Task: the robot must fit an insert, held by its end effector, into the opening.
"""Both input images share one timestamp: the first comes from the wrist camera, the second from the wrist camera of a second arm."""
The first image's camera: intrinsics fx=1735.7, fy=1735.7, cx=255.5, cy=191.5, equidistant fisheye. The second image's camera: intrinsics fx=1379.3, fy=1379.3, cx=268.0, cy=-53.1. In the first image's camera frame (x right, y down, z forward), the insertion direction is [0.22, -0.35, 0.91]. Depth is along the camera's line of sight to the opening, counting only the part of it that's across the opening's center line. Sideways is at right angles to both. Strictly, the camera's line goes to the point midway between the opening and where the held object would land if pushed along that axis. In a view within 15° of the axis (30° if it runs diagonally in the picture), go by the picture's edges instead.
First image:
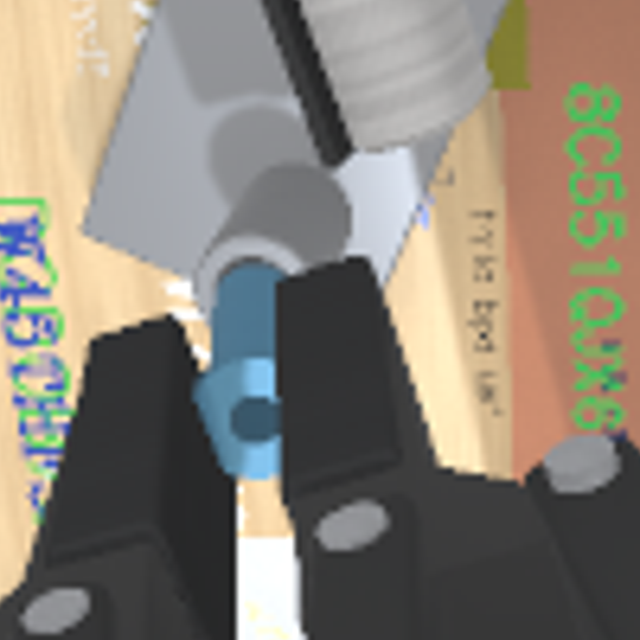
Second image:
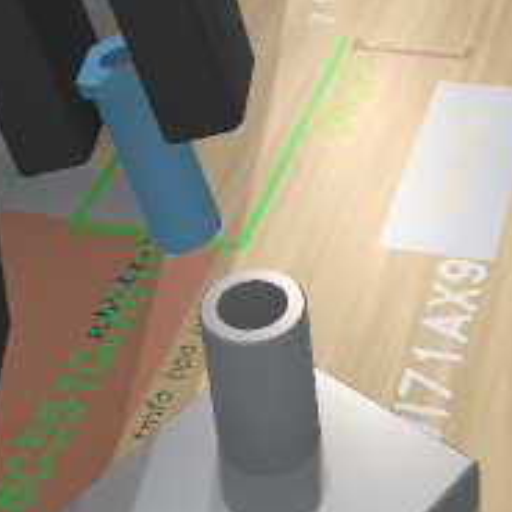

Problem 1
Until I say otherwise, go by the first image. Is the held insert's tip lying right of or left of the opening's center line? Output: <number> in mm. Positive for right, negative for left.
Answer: +0.6
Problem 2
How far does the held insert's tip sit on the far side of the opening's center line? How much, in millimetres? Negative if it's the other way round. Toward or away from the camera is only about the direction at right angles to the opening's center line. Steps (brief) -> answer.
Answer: The first image: tip at (256, 304), opening at (254, 295)
The second image: tip at (188, 231), opening at (252, 304)
Let g be the gap along the axis, d the offset away from the first image's camera, and s the offset to the right in the first image
s ≈ 0.6 mm
In the first image it looks 0.7 mm out along the axis: 0.46 g + 0.89 d = 0.7
In the second image it looks 9.8 mm out along the axis: 0.75 g + 0.39 d + 0.54 s = 9.8
Solving: g = 16.7 mm, d = -7.9 mm
Answer: -7.9
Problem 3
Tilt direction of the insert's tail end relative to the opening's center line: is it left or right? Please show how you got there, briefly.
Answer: Tip at (256, 304)
20 mm back along its center line: (256, 391)
If it were straight, that would be at (209, 394)
The difference has a component of 40.4 px right
At about 10.96 px/mm, that's 40.4 / 10.96 = 3.7 mm
Its tail end leans asin(3.7 / 20) = 11° that way, so its tip points left
Answer: Right
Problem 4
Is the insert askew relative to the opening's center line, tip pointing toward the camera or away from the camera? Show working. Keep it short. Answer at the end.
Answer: Tip at (256, 304)
20 mm back along its center line: (256, 391)
If it were straight, that would be at (209, 394)
The difference has a component of 21.4 px toward the camera
At about 9.43 px/mm, that's 21.4 / 9.43 = 2.3 mm
Its tail end leans asin(2.3 / 20) = 7° that way, so its tip points away from the camera
Answer: Away
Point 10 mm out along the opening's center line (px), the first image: (234, 333)
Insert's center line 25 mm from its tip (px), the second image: (119, 61)
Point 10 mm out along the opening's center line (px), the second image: (244, 245)
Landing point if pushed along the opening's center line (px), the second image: (203, 333)
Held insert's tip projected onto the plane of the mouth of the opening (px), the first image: (289, 242)
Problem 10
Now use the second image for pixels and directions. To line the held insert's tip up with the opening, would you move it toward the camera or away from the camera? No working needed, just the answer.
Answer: Away
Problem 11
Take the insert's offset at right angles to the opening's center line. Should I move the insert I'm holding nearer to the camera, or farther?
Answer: I should move it farther.
